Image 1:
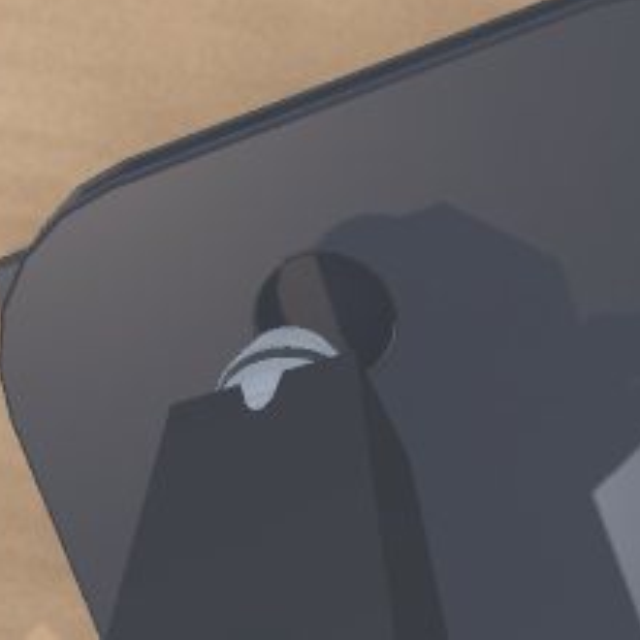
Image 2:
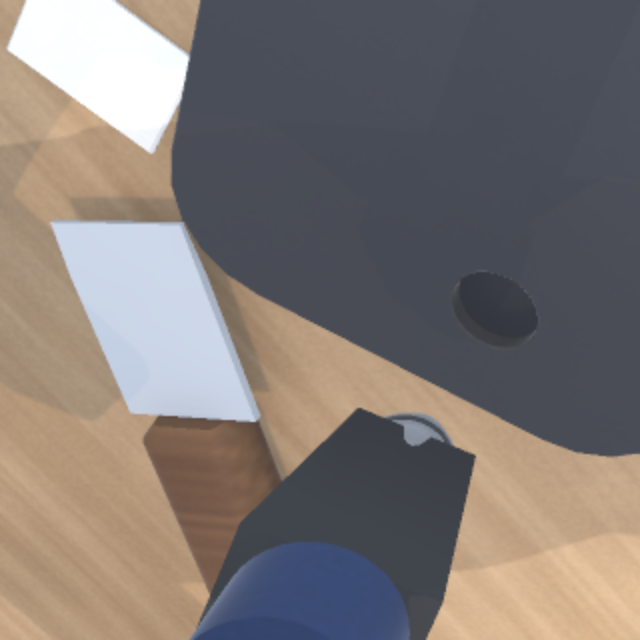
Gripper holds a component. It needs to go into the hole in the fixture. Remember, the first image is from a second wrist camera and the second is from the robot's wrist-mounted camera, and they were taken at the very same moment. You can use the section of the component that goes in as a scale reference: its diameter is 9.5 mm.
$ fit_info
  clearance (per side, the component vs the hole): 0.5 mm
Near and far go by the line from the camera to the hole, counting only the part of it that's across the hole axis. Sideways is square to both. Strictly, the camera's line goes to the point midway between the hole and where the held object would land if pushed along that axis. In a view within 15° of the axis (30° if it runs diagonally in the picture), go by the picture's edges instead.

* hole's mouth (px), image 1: [325, 323]
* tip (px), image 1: [291, 363]
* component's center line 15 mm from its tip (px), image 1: [288, 538]
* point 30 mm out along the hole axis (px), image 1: [316, 491]
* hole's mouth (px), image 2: [493, 311]
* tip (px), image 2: [417, 439]
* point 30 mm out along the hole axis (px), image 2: [357, 503]
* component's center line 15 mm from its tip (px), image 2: [374, 518]
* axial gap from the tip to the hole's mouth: 17.5 mm
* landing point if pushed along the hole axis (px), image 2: [489, 335]
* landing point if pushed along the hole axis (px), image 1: [299, 281]
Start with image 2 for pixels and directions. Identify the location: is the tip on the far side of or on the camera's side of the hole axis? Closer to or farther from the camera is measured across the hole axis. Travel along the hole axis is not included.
far side
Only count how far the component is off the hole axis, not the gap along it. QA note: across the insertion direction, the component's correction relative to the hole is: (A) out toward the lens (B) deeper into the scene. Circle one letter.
A
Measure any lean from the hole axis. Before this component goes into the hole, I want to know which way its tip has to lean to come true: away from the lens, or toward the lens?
Toward the lens
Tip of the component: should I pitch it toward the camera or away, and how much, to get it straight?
Toward, 20°
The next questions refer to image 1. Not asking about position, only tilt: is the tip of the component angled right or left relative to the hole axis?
left
